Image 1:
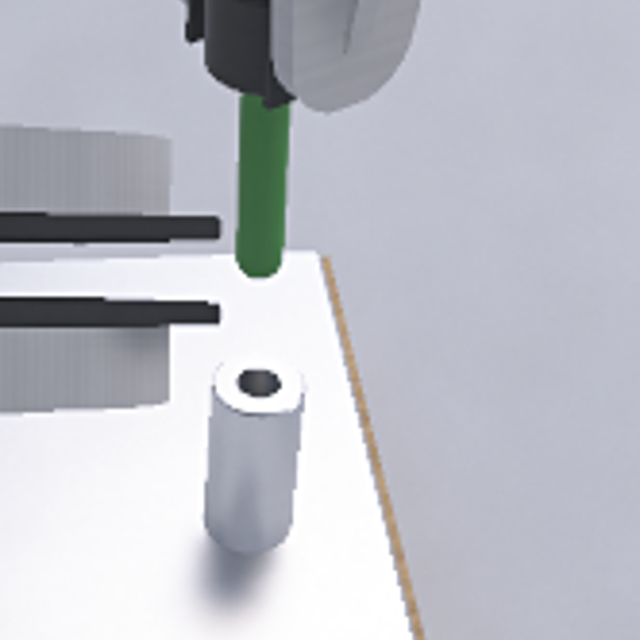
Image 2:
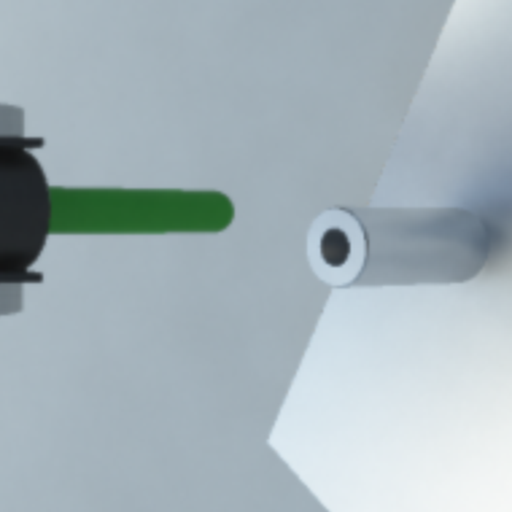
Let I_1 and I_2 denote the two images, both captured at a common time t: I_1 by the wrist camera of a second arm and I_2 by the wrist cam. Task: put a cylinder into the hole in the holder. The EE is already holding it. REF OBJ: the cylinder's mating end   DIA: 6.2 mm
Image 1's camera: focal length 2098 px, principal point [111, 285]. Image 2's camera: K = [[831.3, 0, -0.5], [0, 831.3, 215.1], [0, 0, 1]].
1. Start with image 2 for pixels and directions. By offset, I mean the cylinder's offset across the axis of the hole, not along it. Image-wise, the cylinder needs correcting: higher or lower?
Lower
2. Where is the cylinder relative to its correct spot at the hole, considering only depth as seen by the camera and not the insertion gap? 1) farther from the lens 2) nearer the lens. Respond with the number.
2
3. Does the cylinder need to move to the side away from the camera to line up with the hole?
Yes
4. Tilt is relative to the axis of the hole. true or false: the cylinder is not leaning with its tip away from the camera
false
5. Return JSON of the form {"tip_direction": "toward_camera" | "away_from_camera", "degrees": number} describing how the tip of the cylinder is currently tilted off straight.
{"tip_direction": "away_from_camera", "degrees": 2}
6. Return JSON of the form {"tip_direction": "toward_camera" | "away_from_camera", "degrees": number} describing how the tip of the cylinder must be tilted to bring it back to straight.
{"tip_direction": "toward_camera", "degrees": 2}
